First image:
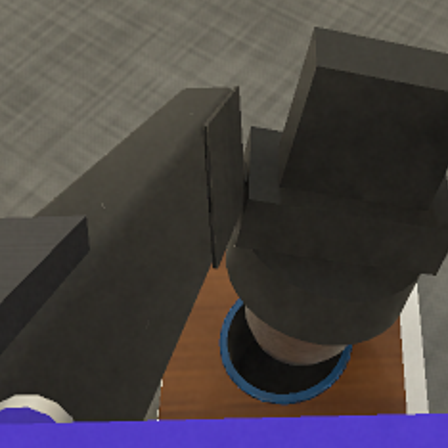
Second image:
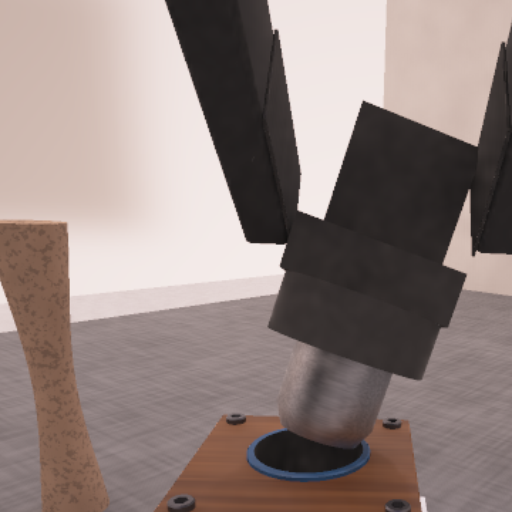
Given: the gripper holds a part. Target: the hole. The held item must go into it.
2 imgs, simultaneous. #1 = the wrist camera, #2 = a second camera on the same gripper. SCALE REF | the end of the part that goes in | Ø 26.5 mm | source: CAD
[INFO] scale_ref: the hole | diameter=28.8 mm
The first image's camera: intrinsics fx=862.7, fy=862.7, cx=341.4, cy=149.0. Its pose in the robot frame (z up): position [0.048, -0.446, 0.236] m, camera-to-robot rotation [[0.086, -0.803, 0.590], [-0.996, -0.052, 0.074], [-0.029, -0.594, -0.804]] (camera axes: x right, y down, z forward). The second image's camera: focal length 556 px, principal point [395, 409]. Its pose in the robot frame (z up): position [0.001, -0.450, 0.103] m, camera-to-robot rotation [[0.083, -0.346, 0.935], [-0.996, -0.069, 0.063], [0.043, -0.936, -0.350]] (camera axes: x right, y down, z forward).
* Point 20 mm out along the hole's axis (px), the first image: [278, 299]
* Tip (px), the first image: [294, 328]
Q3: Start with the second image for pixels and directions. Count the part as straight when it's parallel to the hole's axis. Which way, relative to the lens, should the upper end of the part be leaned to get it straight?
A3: Toward the lens
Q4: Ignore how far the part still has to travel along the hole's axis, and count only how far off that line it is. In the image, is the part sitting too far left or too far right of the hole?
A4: Right
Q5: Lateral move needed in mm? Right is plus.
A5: -2.5 mm
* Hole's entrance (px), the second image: [309, 448]
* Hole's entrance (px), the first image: [286, 336]
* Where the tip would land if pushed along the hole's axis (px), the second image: [318, 448]
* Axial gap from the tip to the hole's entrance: 4.2 mm
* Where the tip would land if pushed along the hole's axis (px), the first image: [296, 336]
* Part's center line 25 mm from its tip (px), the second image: [349, 344]
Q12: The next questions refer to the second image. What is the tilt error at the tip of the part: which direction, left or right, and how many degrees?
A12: Left, 19°
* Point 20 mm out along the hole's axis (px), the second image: [308, 376]
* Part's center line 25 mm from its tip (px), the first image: [321, 260]
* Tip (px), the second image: [318, 433]
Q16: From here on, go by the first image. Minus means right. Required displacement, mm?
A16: 2.5 mm
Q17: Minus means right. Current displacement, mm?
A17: -2.5 mm
